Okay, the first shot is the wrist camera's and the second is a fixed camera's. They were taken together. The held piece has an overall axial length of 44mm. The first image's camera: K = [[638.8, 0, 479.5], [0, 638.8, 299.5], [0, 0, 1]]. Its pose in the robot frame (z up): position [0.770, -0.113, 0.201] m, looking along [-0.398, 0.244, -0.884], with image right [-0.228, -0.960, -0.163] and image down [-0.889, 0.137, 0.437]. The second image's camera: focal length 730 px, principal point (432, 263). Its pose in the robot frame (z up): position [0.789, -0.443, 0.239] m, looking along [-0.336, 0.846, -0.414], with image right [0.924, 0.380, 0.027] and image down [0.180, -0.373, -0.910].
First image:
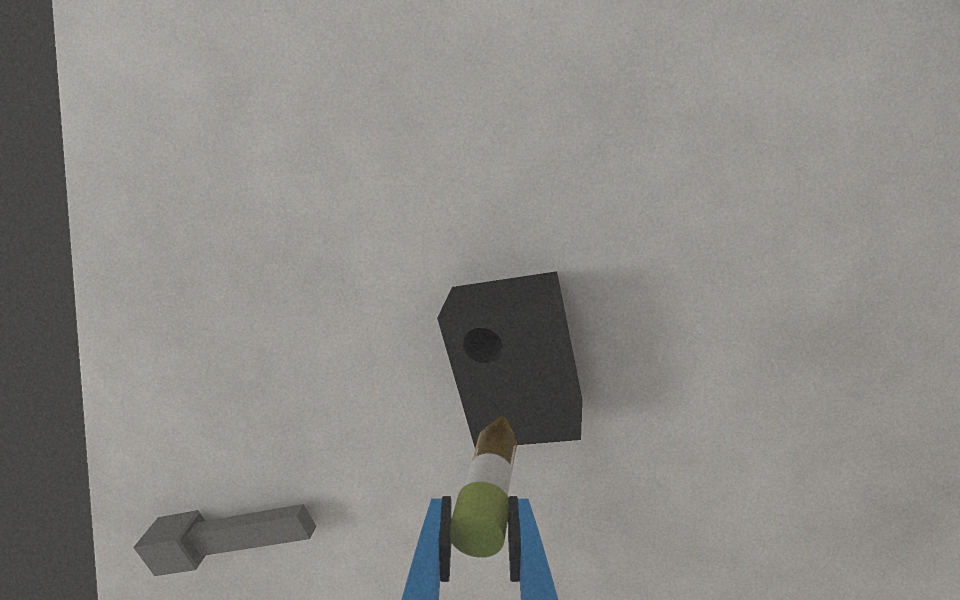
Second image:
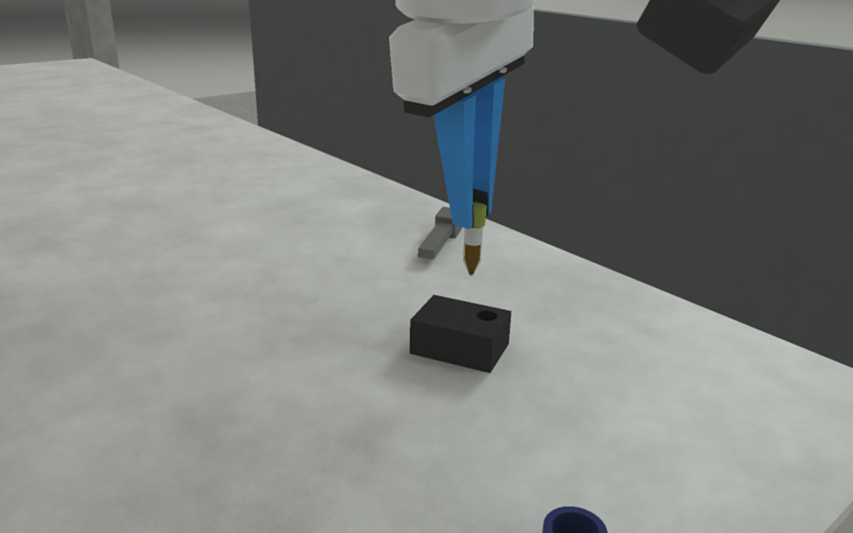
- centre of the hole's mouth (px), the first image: (482, 345)
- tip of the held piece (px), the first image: (502, 420)
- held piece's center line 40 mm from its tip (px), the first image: (478, 524)
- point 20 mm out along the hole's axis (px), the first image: (471, 379)
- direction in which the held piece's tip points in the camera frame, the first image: [0.17, -0.44, 0.88]
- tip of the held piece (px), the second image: (471, 275)
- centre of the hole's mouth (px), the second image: (487, 315)
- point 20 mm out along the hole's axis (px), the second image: (488, 286)
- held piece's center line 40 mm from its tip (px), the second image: (474, 211)
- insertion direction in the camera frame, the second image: [-0.03, 0.91, 0.41]
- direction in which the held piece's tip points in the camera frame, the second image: [-0.03, 0.91, 0.41]
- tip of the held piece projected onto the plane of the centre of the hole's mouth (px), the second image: (468, 318)
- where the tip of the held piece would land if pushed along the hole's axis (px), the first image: (514, 365)
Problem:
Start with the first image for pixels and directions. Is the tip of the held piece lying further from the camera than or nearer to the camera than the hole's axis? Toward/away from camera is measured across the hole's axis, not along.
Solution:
further
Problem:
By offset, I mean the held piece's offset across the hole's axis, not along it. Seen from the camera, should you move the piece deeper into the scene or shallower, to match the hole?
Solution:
Shallower
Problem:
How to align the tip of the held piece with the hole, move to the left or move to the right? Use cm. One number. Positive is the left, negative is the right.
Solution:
1.16
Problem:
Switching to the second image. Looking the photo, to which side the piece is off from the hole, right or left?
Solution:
Left
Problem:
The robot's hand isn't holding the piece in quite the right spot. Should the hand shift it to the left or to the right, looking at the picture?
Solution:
It should shift it to the right.
